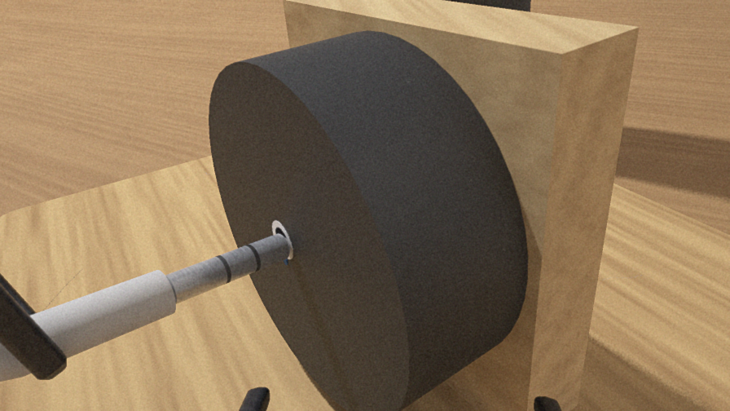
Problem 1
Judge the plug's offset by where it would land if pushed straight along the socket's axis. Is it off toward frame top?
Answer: No
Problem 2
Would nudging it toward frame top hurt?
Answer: No
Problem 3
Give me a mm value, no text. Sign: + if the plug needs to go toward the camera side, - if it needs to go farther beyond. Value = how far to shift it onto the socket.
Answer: -1.7
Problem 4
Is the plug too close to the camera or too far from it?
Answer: Too close
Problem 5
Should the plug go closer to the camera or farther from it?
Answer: Farther
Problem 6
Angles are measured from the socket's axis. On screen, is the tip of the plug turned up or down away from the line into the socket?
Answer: down
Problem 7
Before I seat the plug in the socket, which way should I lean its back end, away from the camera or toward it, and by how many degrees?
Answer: Away from the camera, by 12 degrees.
